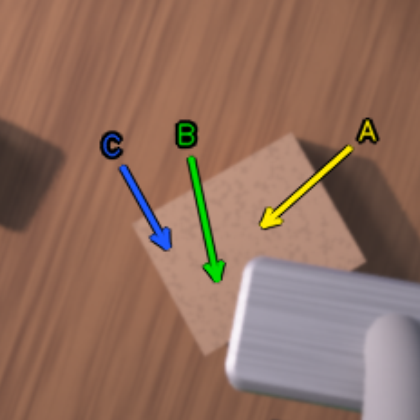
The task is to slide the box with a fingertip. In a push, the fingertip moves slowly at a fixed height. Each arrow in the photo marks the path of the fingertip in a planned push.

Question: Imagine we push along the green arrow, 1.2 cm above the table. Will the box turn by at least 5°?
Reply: Yes
